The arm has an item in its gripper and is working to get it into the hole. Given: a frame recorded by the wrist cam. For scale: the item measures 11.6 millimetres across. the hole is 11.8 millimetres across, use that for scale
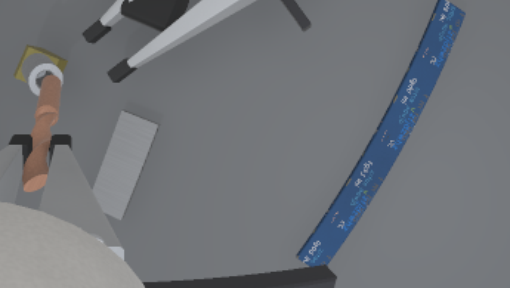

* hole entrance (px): [46, 80]
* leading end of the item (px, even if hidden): [51, 83]
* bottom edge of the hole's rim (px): [46, 89]
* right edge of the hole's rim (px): [55, 79]
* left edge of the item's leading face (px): [43, 83]
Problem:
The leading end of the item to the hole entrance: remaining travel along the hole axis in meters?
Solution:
Unclear at this size: roughly 0.000 to 0.023 m. A closer look would help.
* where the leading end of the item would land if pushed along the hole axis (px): [45, 75]
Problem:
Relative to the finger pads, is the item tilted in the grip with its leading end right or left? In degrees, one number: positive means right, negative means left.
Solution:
0
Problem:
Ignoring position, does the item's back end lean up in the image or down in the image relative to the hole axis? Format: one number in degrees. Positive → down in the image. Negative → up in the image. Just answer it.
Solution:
+3
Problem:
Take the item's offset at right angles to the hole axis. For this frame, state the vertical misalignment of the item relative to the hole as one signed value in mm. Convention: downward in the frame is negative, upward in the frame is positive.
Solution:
+3 mm
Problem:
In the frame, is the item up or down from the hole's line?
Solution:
It's up from the line in the frame.
